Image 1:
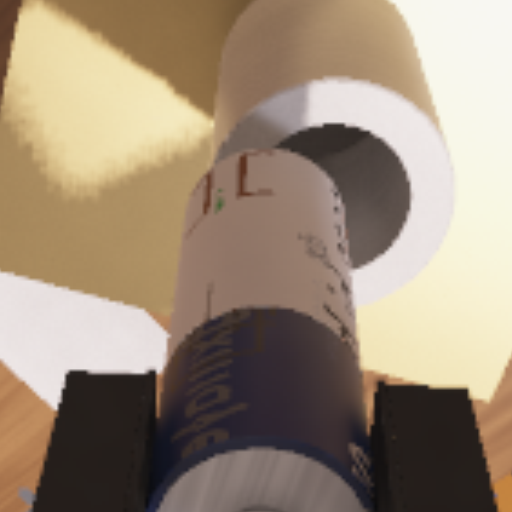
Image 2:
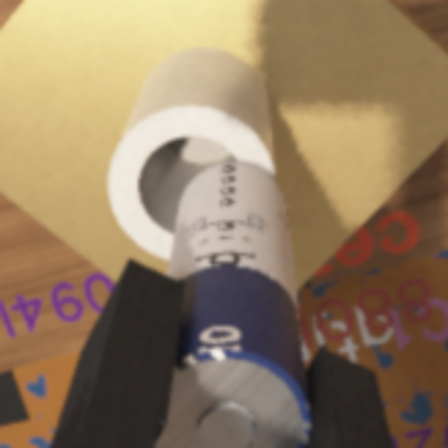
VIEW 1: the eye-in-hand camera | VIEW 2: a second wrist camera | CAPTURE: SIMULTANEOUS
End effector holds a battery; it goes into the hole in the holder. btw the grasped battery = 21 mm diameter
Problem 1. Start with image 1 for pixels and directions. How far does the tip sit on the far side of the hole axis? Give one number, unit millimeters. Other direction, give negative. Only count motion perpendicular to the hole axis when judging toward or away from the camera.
0.0

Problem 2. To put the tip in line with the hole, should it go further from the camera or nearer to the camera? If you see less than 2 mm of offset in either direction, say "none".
none
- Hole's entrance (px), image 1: (329, 201)
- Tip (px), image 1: (264, 223)
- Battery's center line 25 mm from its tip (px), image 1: (263, 309)
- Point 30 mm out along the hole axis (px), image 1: (339, 300)
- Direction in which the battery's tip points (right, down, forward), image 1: [0.09, -0.53, 0.84]
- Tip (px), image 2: (233, 214)
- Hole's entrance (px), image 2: (192, 187)
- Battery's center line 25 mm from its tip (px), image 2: (231, 269)
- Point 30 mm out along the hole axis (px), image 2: (182, 249)
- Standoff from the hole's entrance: 6.1 mm
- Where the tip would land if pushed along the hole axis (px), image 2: (233, 202)
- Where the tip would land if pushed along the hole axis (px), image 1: (264, 205)

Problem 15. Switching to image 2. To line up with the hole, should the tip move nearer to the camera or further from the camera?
Nearer

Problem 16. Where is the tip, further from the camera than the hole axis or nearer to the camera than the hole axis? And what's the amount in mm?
2.4 mm further
